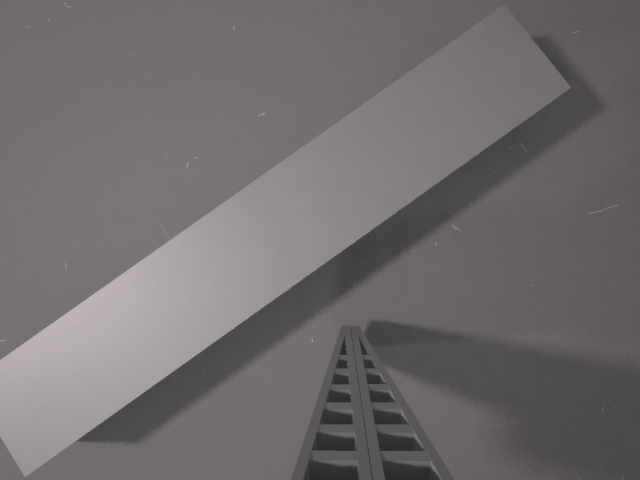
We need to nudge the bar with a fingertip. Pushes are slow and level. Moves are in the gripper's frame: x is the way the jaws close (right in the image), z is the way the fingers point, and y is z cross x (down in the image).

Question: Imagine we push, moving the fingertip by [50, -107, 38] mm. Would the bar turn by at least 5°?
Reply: Yes.

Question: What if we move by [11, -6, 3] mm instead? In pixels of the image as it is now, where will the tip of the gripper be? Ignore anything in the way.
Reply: [376, 324]

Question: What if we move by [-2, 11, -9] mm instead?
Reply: [345, 377]
